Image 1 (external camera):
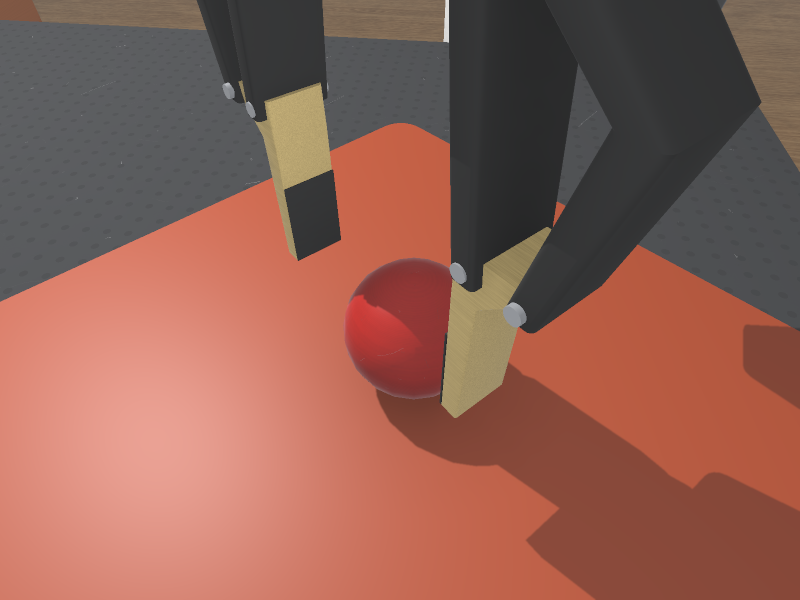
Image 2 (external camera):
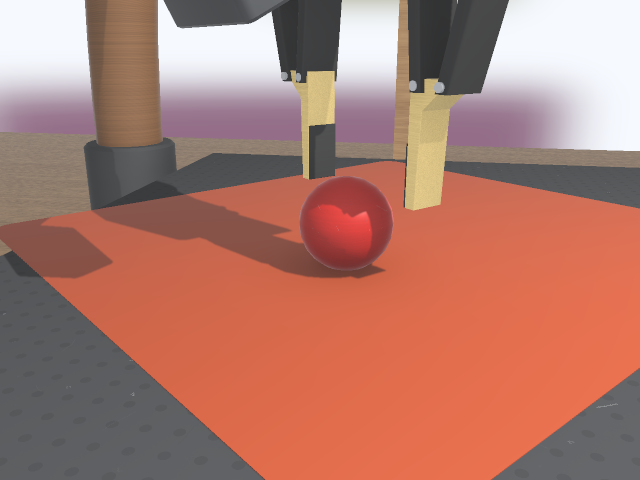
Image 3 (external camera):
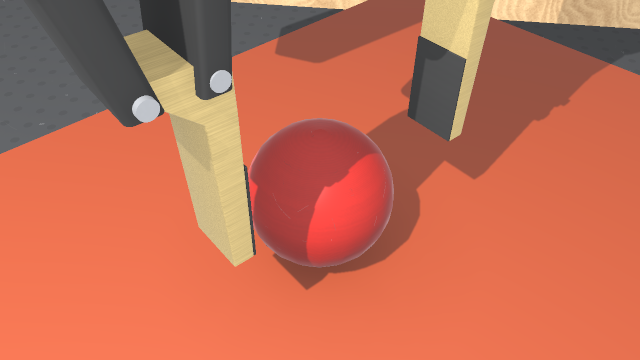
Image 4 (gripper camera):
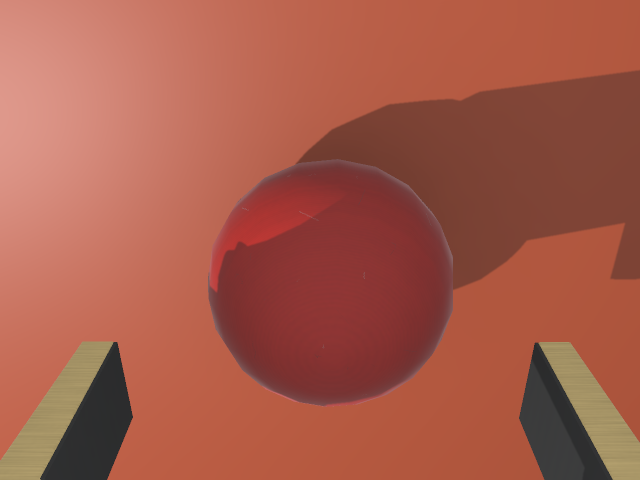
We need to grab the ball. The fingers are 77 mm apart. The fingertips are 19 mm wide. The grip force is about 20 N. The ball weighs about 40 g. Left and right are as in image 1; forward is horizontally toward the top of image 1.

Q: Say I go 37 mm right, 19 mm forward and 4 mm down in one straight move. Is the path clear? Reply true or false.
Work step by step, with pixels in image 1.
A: Path of the gripper's tip: (383, 310) to (488, 276)
Height above the table: 42 mm to 38 mm
Nothing is in the way.
Answer: true
